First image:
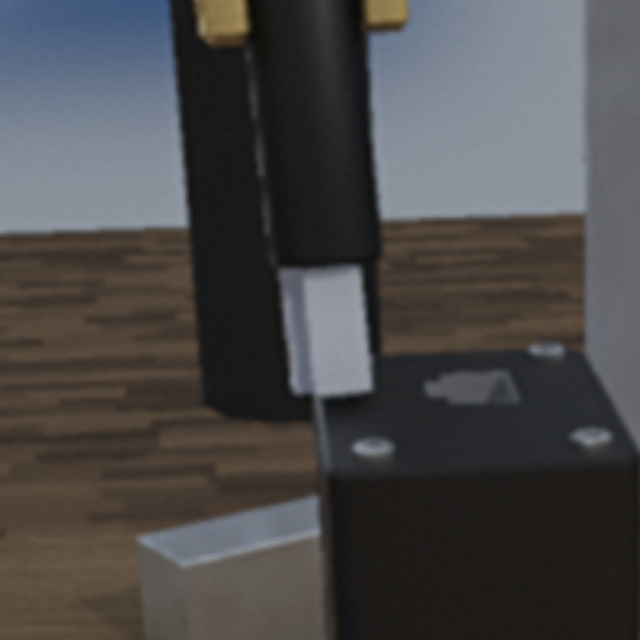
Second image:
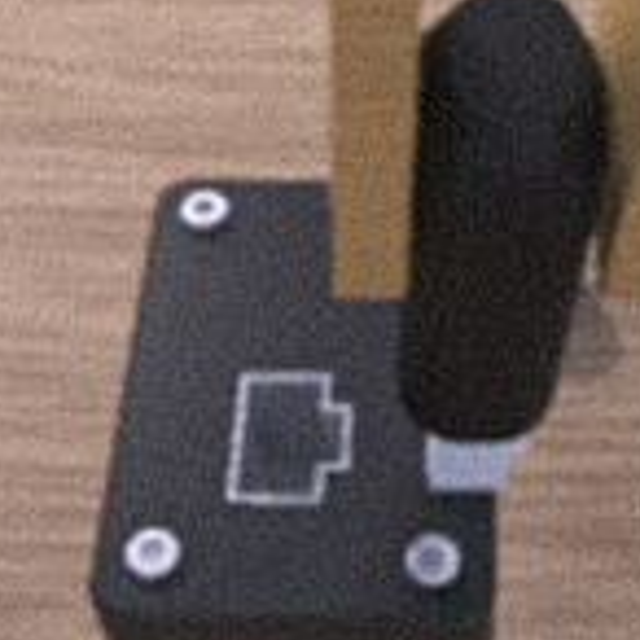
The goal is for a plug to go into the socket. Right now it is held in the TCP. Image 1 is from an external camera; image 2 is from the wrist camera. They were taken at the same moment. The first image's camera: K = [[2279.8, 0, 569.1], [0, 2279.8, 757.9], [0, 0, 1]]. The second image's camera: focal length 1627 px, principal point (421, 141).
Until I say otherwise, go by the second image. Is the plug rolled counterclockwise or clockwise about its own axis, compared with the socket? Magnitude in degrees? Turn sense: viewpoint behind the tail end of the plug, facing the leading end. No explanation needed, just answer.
3° counterclockwise
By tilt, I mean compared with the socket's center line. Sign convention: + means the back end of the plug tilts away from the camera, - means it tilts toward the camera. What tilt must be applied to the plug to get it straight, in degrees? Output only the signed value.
+7
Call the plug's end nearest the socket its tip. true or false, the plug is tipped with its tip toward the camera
false
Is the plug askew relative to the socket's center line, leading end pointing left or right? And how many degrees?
2° left
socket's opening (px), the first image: (479, 387)
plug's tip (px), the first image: (339, 387)
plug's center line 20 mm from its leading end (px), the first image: (322, 217)
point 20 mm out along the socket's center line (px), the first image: (475, 221)
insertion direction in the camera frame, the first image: [0.01, 0.91, 0.42]
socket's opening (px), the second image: (280, 436)
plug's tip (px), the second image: (463, 429)
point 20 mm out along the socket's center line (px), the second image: (262, 309)
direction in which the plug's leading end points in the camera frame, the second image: [-0.04, 0.56, 0.82]
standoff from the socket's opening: 0.9 mm
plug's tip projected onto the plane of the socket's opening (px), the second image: (463, 434)
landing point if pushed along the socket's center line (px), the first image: (340, 395)
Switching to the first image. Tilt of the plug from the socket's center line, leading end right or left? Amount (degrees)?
3° right
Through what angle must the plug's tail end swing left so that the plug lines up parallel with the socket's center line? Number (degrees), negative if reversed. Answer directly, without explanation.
-3
